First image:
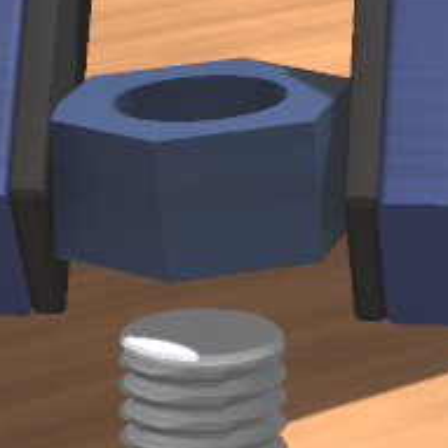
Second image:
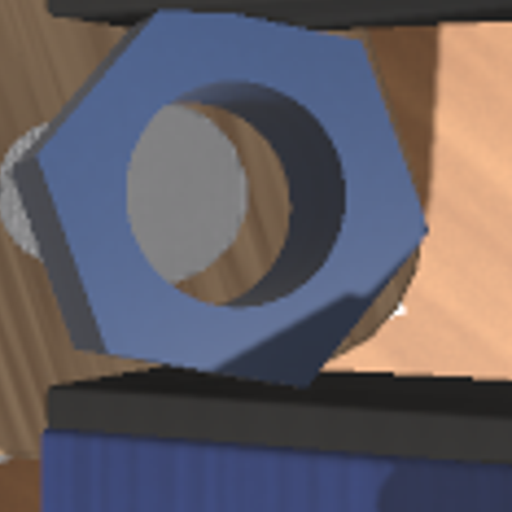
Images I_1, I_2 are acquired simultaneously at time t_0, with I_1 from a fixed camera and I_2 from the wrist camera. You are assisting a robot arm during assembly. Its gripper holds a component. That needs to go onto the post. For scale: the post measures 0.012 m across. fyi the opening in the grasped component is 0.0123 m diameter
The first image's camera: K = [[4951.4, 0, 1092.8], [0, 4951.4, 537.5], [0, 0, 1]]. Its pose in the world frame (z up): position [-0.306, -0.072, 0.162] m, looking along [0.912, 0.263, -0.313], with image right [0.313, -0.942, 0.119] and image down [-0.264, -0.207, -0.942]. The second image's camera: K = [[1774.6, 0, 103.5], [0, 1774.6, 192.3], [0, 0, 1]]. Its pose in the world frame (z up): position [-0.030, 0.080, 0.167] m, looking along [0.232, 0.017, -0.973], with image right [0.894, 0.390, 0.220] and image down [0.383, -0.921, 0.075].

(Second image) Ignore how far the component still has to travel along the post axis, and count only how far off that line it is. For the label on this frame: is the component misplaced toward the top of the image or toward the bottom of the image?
Bottom

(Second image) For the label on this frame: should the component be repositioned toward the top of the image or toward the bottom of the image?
Top

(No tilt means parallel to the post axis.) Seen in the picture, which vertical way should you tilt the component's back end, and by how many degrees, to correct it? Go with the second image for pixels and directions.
Down, 4°

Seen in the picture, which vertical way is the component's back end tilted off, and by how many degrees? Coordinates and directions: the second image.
Up, 4°
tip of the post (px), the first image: [202, 331]
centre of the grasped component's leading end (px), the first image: [211, 237]
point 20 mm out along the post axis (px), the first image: [197, 58]
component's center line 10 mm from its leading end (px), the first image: [200, 100]
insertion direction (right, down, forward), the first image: [-0.05, 0.94, 0.34]
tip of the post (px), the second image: [159, 192]
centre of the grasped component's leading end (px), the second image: [191, 205]
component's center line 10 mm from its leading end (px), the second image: [236, 194]
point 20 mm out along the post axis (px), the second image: [246, 192]
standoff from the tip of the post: 6.9 mm
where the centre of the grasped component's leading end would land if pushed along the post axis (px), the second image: [164, 204]
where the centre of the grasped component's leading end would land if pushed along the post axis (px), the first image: [213, 330]
